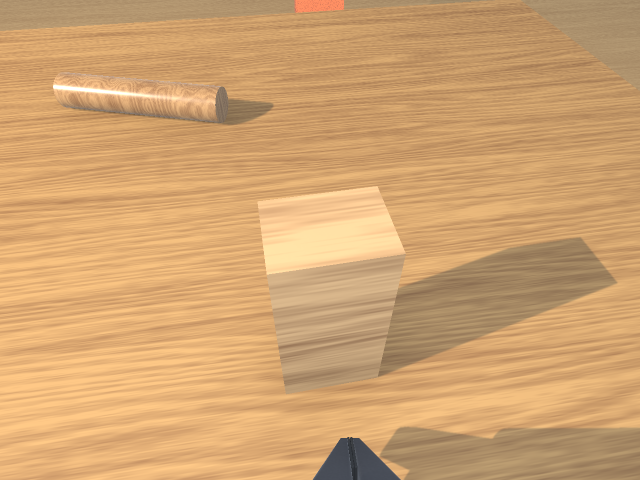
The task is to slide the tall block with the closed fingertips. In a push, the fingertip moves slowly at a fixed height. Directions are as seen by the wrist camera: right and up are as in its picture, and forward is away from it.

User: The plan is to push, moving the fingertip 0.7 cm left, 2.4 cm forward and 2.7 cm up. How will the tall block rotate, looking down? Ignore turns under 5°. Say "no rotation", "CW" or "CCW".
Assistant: no rotation

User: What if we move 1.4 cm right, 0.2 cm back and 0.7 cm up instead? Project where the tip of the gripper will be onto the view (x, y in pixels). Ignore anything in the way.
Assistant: (390, 432)
